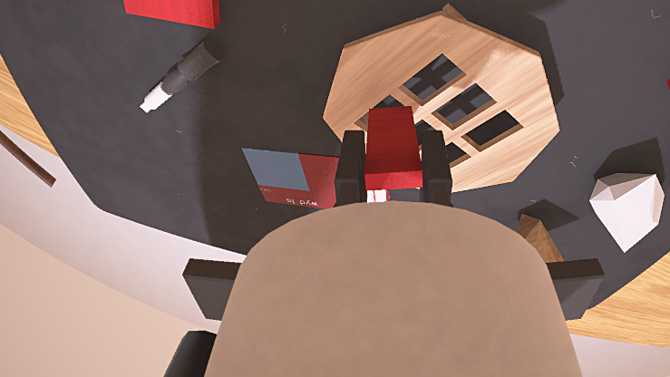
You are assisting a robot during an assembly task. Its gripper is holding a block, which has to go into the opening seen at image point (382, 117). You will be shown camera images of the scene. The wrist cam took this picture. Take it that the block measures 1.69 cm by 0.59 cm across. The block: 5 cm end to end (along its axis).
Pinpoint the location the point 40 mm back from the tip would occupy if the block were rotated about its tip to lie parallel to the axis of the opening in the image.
[373, 195]

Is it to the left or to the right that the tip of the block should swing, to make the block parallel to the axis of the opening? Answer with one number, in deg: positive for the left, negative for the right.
-5

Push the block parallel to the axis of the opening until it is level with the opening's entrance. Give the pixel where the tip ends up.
[391, 109]

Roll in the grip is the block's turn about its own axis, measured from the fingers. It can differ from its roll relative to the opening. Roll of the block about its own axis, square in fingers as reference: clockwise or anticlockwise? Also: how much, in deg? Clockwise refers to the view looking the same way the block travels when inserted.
anticlockwise, 4°

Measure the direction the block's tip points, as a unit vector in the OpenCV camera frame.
[-0.02, -0.46, 0.89]

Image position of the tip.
[390, 114]

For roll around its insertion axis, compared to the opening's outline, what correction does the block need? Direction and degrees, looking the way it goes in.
Counterclockwise 44°

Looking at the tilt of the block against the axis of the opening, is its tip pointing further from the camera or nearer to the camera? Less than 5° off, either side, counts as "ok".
further

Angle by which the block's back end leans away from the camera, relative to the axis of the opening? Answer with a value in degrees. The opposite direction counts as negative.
-22

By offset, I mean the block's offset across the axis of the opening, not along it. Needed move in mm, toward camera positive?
-5.8 mm

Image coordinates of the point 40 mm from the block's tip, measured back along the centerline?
[393, 164]

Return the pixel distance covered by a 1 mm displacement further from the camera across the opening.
1.7
